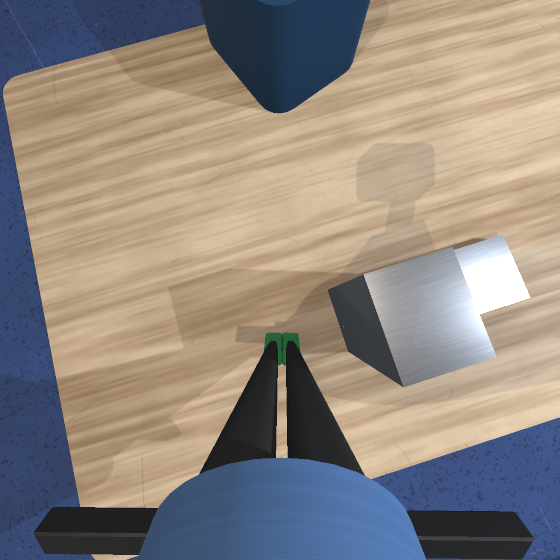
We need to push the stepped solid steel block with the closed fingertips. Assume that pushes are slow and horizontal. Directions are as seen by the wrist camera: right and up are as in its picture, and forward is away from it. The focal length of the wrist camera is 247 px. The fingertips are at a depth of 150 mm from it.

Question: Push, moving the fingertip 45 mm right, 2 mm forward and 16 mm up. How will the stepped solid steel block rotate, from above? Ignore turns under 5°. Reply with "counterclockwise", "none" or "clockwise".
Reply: none

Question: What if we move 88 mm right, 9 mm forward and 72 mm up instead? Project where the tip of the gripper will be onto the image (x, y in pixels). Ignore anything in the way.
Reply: (418, 224)
